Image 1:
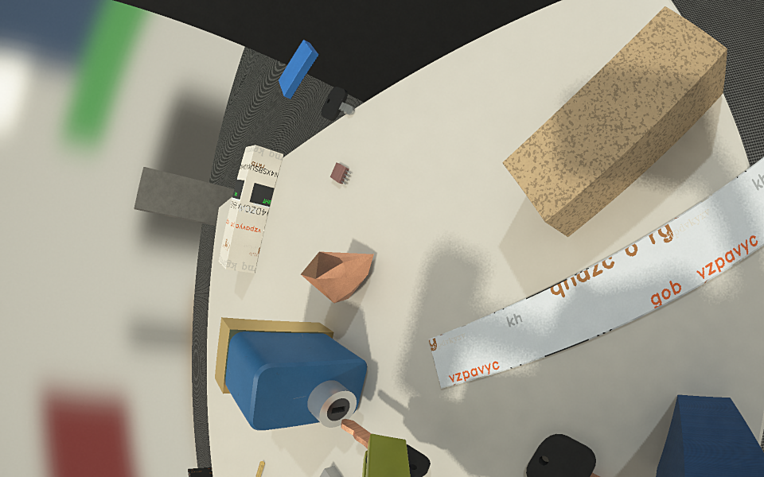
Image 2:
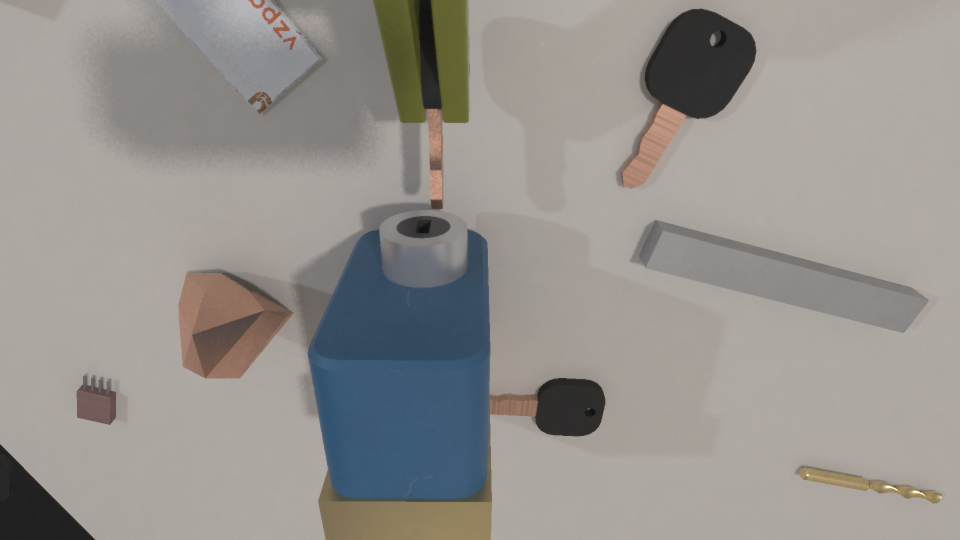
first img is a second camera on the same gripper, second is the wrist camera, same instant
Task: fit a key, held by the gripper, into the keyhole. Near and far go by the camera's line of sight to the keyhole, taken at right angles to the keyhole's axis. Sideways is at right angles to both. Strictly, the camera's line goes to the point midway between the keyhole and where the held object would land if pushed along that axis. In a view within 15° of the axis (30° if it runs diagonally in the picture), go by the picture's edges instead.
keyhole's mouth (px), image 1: (338, 409)
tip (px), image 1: (343, 421)
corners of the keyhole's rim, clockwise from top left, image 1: (332, 408), (345, 405), (344, 411), (331, 413)
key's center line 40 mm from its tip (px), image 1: (406, 466)
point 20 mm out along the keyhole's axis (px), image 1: (364, 431)
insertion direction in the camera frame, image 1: [-0.65, -0.15, 0.74]
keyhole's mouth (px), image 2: (423, 226)
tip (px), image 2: (437, 207)
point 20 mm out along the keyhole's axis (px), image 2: (419, 147)
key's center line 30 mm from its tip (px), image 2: (434, 78)
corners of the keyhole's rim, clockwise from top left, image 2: (418, 220), (431, 220), (428, 233), (415, 233)
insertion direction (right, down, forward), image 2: [-0.01, 0.88, 0.48]
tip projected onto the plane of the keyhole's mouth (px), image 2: (438, 227)
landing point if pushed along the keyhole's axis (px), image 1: (337, 415)

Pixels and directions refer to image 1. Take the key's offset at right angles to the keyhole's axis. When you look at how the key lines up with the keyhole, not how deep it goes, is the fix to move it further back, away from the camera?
No

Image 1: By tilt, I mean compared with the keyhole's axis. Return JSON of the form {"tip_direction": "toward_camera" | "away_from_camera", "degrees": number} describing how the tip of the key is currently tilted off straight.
{"tip_direction": "toward_camera", "degrees": 4}

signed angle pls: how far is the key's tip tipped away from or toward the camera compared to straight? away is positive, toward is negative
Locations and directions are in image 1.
-4°

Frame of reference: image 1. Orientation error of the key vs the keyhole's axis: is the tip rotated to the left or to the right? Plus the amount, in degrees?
left, 3 degrees

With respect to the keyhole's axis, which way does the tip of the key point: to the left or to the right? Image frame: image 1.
left

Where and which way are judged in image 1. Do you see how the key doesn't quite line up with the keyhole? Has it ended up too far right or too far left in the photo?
It's ended up too far left.

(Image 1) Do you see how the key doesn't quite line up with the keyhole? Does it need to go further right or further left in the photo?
It needs to go further right.
